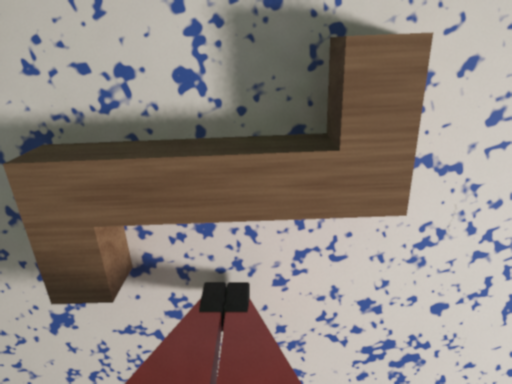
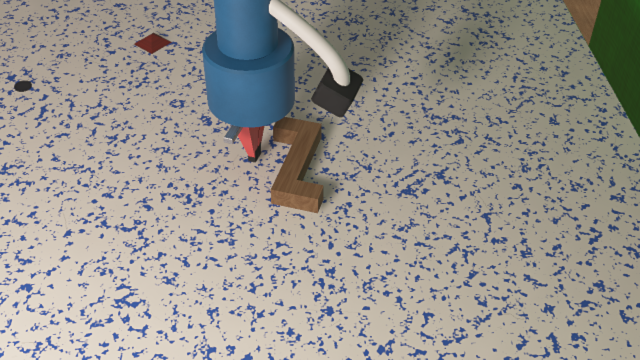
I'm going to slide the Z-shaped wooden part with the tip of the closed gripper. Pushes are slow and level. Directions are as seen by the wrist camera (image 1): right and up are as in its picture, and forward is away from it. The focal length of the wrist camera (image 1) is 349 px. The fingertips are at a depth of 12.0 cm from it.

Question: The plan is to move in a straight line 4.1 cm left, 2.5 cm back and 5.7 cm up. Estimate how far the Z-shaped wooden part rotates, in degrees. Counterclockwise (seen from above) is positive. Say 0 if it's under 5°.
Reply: -30

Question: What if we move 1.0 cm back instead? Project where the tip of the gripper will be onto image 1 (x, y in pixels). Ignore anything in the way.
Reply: (224, 300)
